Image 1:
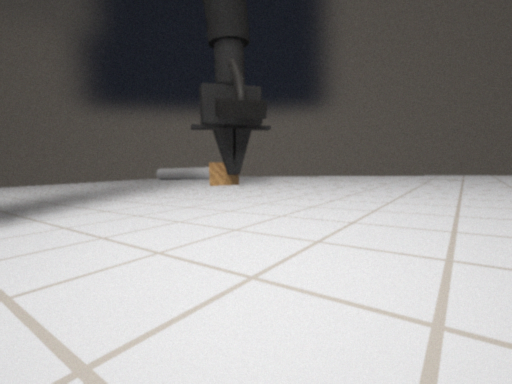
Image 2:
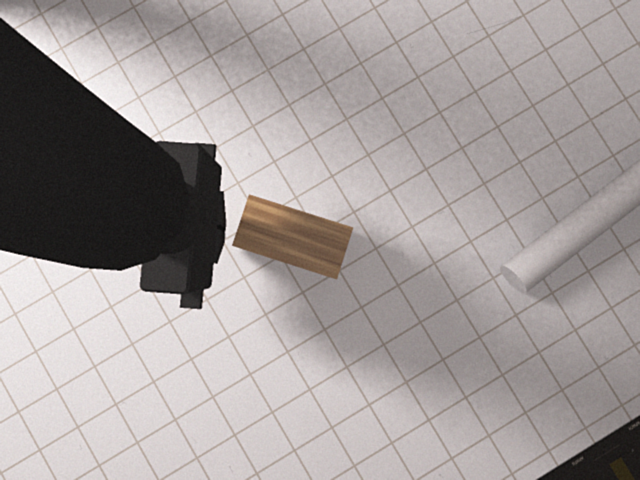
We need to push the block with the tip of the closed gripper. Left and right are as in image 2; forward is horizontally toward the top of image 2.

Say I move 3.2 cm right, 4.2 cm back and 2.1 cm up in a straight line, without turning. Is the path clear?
No.
